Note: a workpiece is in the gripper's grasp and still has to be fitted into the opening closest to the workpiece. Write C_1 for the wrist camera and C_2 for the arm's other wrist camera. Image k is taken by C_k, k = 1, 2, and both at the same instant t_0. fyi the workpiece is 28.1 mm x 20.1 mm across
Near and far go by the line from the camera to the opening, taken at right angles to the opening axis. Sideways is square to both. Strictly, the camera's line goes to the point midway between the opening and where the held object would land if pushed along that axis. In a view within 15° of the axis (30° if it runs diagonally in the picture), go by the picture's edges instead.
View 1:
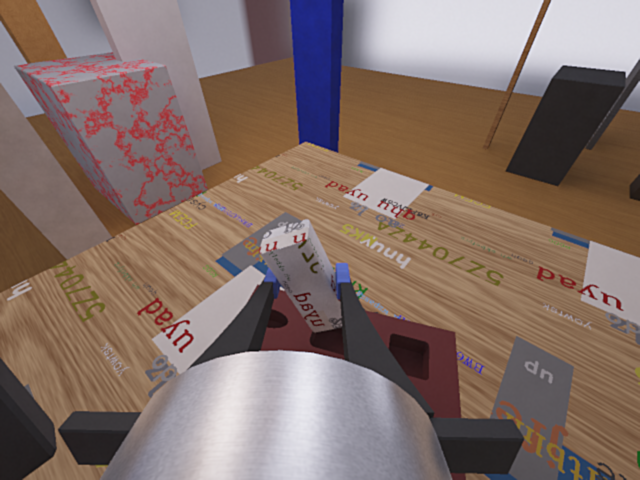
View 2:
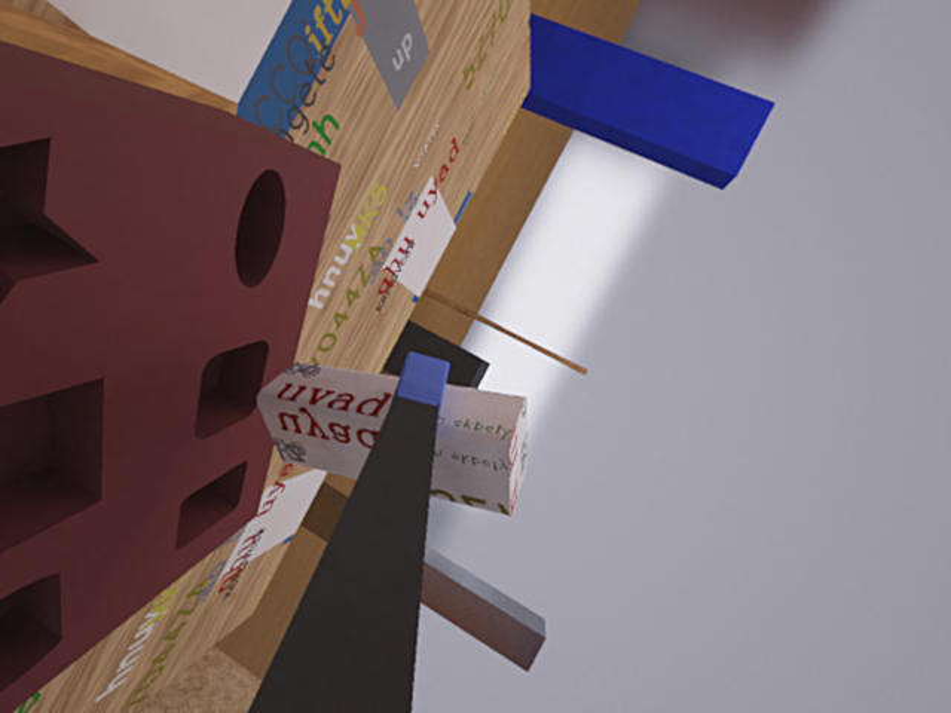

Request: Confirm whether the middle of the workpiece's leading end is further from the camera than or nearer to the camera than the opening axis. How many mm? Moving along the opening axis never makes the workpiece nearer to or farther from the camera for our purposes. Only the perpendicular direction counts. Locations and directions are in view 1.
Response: 2 mm further
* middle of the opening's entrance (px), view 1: [334, 335]
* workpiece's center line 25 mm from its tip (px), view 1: [318, 293]
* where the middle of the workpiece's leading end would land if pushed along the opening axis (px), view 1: [330, 332]
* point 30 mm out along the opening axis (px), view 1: [335, 313]
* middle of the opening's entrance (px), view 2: [233, 389]
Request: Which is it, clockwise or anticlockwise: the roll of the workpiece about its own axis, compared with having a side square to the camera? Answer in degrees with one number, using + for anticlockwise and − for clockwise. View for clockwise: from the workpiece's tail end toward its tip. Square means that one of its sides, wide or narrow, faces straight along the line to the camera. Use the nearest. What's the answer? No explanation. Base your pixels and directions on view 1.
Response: -24.8
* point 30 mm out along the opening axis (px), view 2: [308, 434]
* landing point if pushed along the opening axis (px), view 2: [239, 380]
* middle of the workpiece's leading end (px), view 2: [292, 411]
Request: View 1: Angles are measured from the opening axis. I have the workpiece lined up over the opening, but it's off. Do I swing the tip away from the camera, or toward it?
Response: Away from the camera.
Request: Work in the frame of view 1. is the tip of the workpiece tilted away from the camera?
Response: no
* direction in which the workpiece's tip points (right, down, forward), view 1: [0.36, 0.74, 0.56]
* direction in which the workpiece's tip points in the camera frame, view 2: [-0.95, -0.12, 0.29]
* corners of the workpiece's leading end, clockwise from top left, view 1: [313, 308], [350, 300], [351, 325], [311, 333]
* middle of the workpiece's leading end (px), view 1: [331, 316]
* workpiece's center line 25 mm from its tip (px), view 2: [360, 425]
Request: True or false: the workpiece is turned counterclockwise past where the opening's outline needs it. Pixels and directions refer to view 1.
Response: True
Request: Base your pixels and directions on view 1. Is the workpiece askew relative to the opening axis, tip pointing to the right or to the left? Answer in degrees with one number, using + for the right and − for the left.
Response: +21.1
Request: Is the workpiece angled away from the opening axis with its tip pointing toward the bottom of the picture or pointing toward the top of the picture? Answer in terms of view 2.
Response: down
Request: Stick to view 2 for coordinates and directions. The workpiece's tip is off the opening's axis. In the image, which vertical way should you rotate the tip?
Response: Up
